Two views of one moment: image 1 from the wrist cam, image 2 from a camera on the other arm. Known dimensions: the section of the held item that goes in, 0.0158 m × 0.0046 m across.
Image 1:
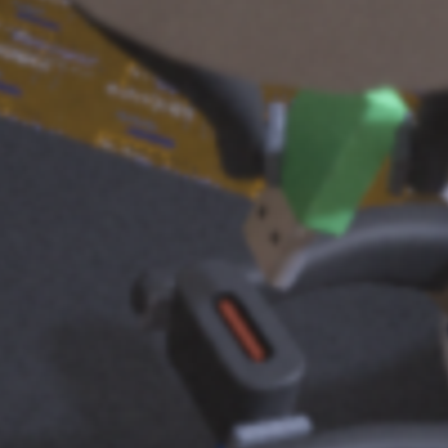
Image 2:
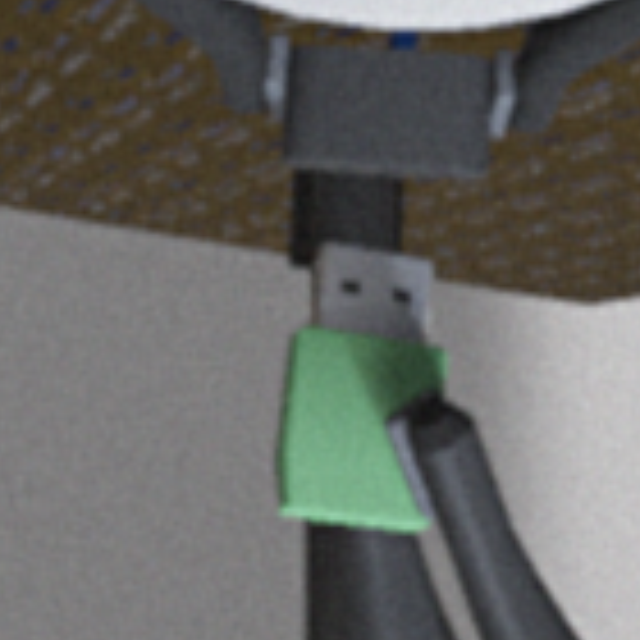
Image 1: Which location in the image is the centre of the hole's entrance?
[241, 325]
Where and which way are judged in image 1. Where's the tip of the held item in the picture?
[264, 257]
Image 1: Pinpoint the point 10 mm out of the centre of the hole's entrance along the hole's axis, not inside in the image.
[251, 279]
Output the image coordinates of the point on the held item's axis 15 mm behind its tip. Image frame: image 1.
[308, 179]
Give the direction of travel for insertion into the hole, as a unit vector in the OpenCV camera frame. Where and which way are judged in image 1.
[-0.18, 0.81, 0.55]
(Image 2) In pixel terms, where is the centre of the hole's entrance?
[395, 171]
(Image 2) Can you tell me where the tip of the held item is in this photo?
[375, 256]
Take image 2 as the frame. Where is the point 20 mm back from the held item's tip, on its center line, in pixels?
[362, 405]
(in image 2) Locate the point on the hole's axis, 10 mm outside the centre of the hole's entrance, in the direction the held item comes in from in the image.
[390, 243]
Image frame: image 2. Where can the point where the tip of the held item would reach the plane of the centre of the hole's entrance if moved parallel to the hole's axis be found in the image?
[381, 168]
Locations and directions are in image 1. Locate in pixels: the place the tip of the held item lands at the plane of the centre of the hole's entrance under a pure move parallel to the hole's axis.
[253, 312]
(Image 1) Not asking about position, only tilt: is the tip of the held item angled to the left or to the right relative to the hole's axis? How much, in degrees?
16° left
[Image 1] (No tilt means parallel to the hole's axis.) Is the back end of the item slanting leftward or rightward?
It slants rightward.
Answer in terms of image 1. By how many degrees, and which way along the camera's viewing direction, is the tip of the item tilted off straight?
13° toward the camera
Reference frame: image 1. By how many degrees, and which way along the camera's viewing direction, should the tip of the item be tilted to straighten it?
13° away from the camera
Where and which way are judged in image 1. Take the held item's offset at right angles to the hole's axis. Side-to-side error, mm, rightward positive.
1.4 mm
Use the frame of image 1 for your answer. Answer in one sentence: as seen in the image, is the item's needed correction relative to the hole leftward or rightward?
Its needed correction is leftward.
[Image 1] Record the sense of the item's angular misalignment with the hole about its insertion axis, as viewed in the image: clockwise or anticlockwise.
clockwise
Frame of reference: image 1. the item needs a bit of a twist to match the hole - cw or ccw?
ccw
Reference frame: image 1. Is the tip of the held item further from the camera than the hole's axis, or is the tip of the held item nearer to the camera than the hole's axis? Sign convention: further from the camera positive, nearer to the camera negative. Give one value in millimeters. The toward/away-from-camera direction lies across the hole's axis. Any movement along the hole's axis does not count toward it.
3.4
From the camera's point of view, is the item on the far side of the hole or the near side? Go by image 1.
The far side
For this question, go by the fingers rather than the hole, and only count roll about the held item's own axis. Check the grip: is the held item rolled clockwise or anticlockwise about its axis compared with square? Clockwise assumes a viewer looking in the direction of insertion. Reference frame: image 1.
anticlockwise
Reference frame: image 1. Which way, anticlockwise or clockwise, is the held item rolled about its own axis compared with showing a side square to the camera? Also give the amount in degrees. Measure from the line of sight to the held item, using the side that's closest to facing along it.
32° anticlockwise
